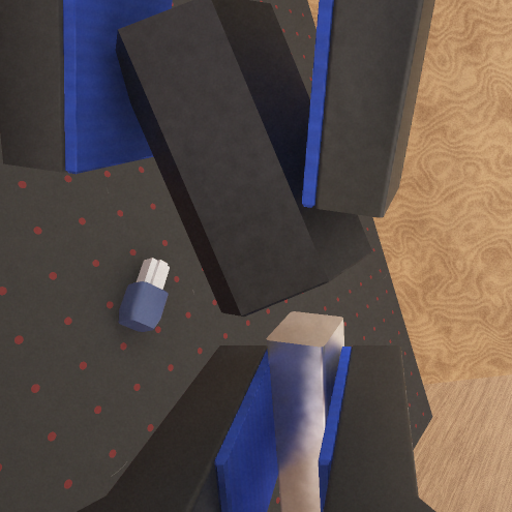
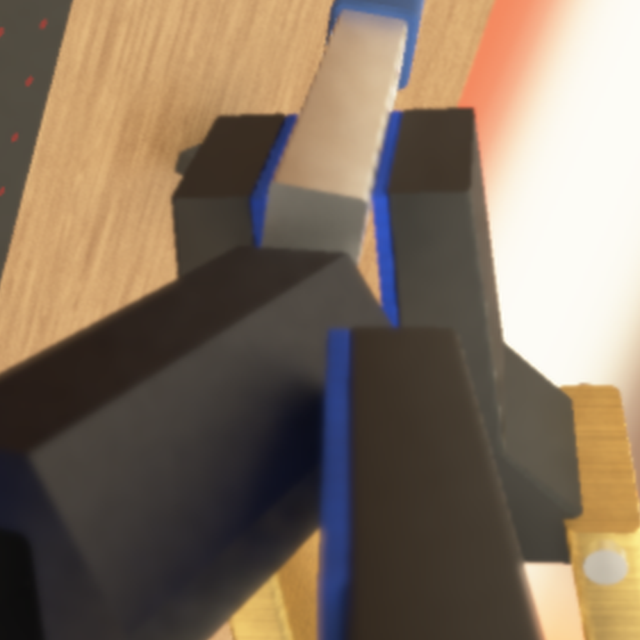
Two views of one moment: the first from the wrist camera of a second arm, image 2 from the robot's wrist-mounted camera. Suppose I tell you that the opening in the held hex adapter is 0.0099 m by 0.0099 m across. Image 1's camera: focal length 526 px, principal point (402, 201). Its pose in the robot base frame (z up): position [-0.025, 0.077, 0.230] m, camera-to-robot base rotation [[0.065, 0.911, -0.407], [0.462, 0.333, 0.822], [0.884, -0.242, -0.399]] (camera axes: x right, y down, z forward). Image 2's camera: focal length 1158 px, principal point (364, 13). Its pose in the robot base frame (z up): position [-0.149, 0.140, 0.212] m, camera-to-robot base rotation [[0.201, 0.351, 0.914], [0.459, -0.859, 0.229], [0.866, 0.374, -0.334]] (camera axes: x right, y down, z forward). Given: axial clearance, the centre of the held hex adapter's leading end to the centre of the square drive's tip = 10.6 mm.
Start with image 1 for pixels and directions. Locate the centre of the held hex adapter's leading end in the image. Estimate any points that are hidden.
(298, 283)
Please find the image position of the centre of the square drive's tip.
(306, 328)
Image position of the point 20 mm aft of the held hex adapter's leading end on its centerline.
(242, 152)
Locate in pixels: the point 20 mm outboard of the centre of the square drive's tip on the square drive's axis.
(299, 207)
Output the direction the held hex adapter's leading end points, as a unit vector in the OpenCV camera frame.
[0.37, 0.93, 0.07]
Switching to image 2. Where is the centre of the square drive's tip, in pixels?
(312, 233)
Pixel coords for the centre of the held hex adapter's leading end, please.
(306, 356)
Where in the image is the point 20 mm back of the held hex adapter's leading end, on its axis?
(163, 462)
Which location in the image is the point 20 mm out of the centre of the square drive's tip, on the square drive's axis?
(273, 361)
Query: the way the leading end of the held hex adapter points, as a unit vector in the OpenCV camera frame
[0.48, -0.14, 0.86]
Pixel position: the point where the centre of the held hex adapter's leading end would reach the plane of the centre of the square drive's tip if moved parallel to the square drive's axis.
(323, 290)
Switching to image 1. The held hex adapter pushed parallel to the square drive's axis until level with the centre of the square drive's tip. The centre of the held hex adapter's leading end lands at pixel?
(302, 349)
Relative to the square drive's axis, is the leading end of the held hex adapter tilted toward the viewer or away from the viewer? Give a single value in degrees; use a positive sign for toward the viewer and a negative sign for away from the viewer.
16
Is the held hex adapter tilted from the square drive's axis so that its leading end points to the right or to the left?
right
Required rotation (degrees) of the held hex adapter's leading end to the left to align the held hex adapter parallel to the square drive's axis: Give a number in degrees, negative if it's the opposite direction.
19
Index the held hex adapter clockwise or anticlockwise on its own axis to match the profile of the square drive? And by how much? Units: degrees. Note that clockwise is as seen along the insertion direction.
19° clockwise
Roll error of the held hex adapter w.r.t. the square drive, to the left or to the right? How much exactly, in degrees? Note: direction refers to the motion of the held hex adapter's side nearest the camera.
19° right
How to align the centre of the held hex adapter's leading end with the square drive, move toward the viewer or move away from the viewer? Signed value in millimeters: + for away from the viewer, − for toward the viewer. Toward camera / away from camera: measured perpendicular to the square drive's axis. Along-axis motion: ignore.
6
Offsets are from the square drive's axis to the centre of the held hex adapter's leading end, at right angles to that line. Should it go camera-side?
No.
